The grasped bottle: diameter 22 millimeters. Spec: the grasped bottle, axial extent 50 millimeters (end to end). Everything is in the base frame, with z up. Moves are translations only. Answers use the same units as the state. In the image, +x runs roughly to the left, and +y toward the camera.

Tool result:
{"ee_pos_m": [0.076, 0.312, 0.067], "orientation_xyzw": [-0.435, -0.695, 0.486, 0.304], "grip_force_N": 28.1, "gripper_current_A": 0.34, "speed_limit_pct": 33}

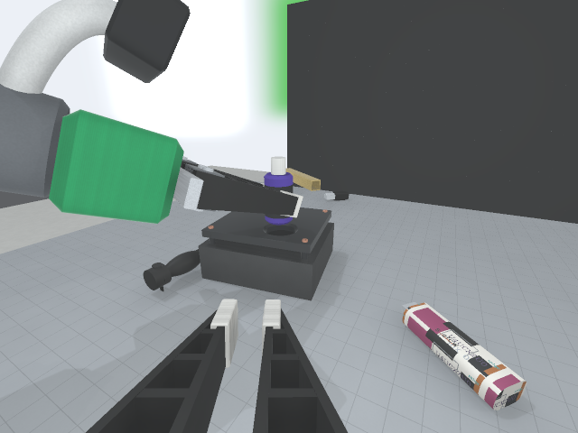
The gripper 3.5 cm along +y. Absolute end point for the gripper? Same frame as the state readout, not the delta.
[0.076, 0.347, 0.067]

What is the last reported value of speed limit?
33%
